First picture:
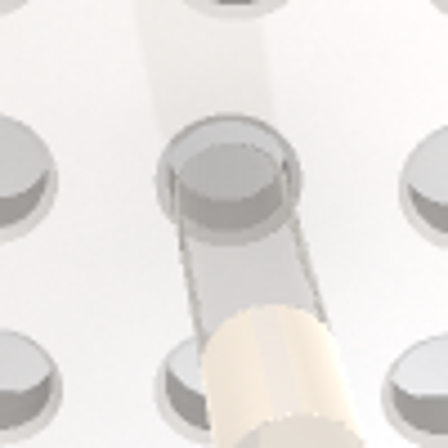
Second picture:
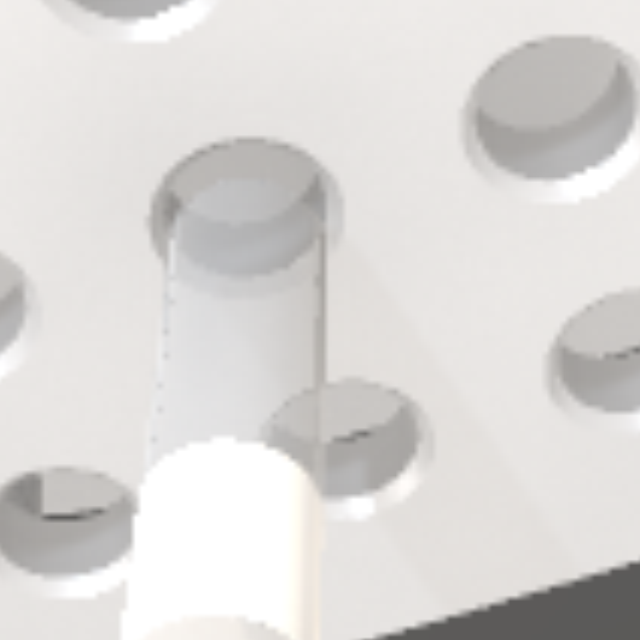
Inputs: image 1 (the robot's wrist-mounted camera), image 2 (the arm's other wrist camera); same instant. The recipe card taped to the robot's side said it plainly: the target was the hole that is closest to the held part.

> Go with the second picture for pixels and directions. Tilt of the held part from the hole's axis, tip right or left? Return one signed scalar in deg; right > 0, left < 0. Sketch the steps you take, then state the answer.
Tip at (249, 237)
30 mm back along its center line: (228, 533)
If it were straight, that would be at (281, 539)
The difference has a component of 51.7 px left
At about 17.9 px/mm, that's 51.7 / 17.9 = 2.9 mm
Its tail end leans asin(2.9 / 30) = 6° that way, so its tip points right
Answer: 6
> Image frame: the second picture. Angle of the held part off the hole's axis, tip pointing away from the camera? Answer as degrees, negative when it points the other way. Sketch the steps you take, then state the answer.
If it were straight, the held part would be seen about 35° from end-on
It's seen about 34° from end-on
Its tail end leans 35 - 34 = 1° towards the camera, so its tip points away from the camera
Answer: 1
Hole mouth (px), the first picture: (228, 181)
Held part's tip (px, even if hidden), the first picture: (229, 190)
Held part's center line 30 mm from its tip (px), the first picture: (273, 378)
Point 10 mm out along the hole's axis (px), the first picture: (231, 231)
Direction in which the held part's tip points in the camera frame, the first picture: [-0.11, -0.59, 0.80]
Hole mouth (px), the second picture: (247, 220)
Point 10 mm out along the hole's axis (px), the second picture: (256, 308)
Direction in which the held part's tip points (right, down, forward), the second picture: [0.11, -0.55, 0.83]
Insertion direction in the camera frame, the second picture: [0.01, -0.56, 0.83]
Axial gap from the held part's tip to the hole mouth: 1.9 mm
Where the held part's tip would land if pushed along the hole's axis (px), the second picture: (247, 221)
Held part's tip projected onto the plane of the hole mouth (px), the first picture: (228, 181)
